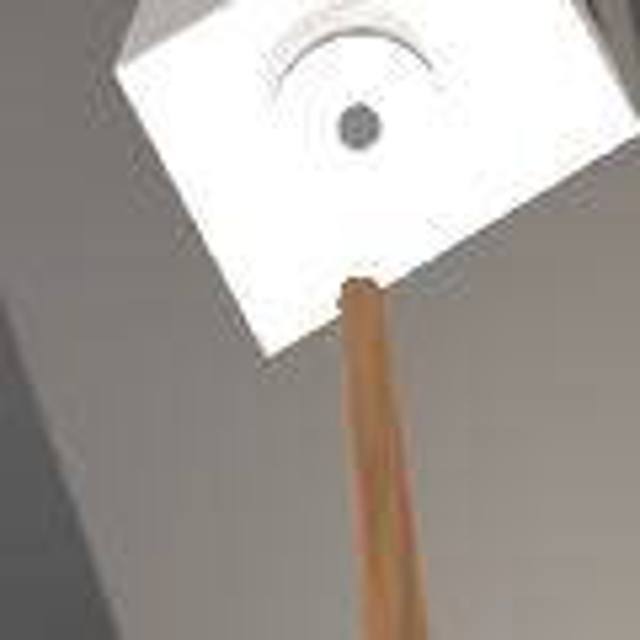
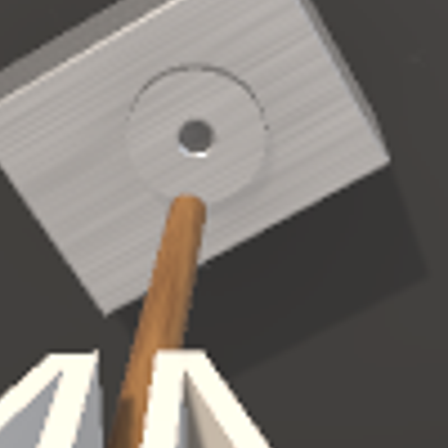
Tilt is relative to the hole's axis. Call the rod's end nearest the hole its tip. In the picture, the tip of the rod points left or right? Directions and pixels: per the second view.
right
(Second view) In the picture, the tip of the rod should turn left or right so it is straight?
left
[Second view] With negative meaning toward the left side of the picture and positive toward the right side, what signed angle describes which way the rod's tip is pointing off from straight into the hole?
+3°
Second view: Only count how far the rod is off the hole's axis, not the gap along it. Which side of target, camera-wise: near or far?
Near.
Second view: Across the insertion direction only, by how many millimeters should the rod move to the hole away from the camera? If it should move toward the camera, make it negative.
+1.7 mm
